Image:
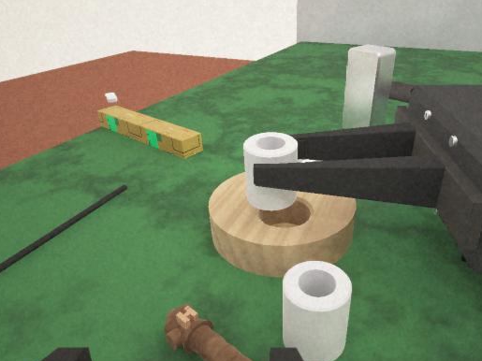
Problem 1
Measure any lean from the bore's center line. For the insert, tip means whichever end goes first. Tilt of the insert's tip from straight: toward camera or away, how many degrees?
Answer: Away, 3°

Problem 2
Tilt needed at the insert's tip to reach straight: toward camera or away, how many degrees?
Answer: Toward, 3°

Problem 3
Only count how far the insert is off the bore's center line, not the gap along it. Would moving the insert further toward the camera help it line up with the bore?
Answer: No

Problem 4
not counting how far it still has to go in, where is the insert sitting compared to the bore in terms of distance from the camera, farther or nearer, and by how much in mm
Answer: nearer, 3 mm

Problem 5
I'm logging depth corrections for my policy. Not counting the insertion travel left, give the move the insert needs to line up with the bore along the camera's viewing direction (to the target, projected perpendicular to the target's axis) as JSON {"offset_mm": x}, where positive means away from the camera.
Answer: {"offset_mm": 3}

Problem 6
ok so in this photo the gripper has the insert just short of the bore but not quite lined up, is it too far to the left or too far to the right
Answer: too far to the left
